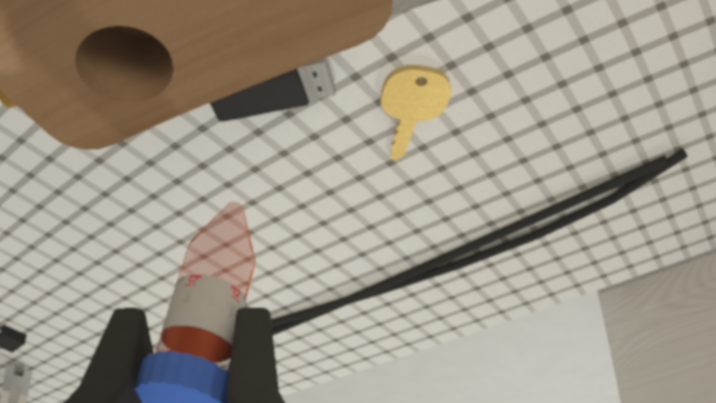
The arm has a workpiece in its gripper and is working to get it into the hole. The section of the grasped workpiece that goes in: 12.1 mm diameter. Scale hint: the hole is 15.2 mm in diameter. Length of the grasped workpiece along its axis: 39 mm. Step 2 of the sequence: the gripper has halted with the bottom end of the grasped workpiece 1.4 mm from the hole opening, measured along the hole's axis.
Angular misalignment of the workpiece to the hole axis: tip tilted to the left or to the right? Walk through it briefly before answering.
Tip at x=235, y=207
30 mm back along its center line: x=194, y=353
If it were straight, that would be at x=223, y=355
The difference has a component of 29.0 px to the left
At about 6.28 px/mm, that's 29.0 / 6.28 = 4.6 mm
Its tail end leans asin(4.6 / 30) = 9° that way, so its tip points to the right
So: Right

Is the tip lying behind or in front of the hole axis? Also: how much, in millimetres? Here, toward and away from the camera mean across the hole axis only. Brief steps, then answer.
Tip at x=235, y=207, hole at x=123, y=65
Gap along the axis ≈ 1.4 mm
Pushed straight in, it lands at x=236, y=201
Its miss has a component of 116.8 px away from the viewer
Scale that way ≈ 4.19 px/mm
Offset = 116.8 / 4.19 = 27.9 mm
So: Behind, 27.9 mm

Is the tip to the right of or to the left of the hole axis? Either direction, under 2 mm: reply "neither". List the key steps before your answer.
Tip at x=235, y=207, hole at x=123, y=65
Gap along the axis ≈ 1.4 mm
Pushed straight in, it lands at x=236, y=201
Its miss has a component of 133.2 px to the right
Scale that way ≈ 6.03 px/mm
Offset = 133.2 / 6.03 = 22.1 mm
So: Right

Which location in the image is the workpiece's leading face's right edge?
x=243, y=209

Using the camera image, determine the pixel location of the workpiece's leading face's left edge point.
x=227, y=204

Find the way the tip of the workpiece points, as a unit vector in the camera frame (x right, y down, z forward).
[0.15, -0.86, 0.49]

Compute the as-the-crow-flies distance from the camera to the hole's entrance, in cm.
10.9 cm

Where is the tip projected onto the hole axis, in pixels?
x=121, y=71
